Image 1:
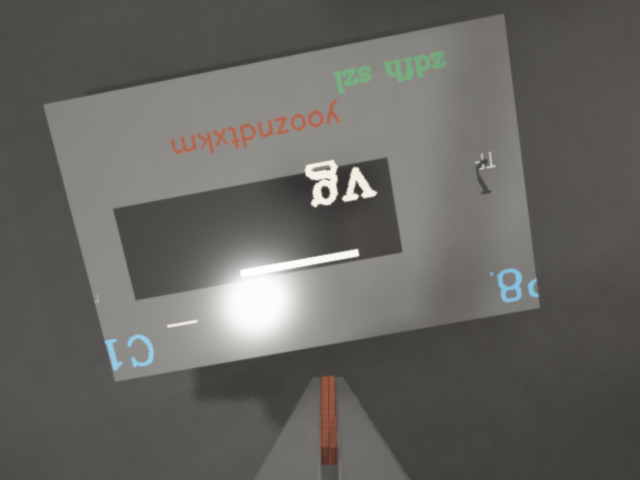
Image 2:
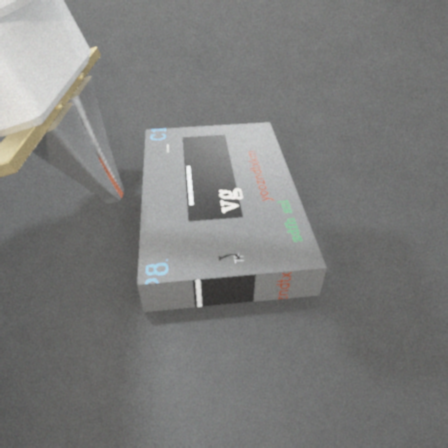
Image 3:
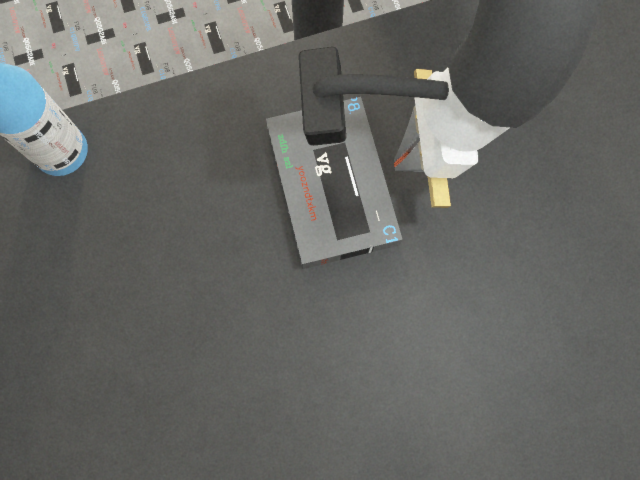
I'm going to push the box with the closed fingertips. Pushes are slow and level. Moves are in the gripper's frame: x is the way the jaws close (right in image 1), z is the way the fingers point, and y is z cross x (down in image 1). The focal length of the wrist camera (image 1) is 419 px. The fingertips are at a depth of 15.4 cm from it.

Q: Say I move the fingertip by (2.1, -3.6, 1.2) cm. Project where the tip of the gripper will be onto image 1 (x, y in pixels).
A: (385, 284)

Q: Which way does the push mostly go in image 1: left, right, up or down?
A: up

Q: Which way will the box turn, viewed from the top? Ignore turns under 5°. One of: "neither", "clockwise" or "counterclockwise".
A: counterclockwise

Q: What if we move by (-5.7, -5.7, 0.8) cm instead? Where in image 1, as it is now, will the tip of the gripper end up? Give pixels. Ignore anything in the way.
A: (150, 238)

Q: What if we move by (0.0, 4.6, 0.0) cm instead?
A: (330, 467)
